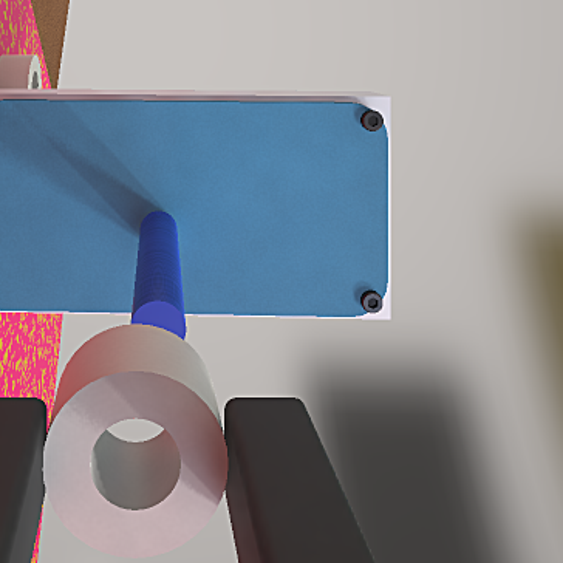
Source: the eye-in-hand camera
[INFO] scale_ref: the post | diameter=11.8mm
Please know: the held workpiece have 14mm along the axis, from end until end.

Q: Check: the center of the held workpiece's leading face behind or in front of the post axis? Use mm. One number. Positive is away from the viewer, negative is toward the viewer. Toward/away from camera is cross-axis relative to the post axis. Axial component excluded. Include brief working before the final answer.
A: Leading end at (135, 402), post at (158, 329)
Gap along the axis ≈ 30.1 mm
Pushed straight on, it lands at (141, 314)
Its miss has a component of 14.1 px toward the viewer
Scale that way ≈ 4.77 px/mm
Offset = 14.1 / 4.77 = 3.0 mm
=> -3.0
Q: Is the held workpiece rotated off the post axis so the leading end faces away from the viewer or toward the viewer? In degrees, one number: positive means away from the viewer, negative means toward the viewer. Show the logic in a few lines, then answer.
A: If it were straight, the held workpiece would be seen about 32° from end-on
It's seen about 32° from end-on
Its tail end leans 32 - 32 = 0°
=> 0
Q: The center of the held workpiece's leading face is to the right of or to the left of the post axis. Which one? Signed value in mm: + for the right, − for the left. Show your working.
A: Leading end at (135, 402), post at (158, 329)
Gap along the axis ≈ 30.1 mm
Pushed straight on, it lands at (141, 314)
Its miss has a component of 17.2 px to the left
Scale that way ≈ 4.75 px/mm
Offset = 17.2 / 4.75 = 3.6 mm
=> -3.6
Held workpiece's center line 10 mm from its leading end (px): (135, 446)
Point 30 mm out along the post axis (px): (157, 422)
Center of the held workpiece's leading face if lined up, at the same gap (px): (157, 422)
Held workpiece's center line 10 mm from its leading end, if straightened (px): (132, 446)
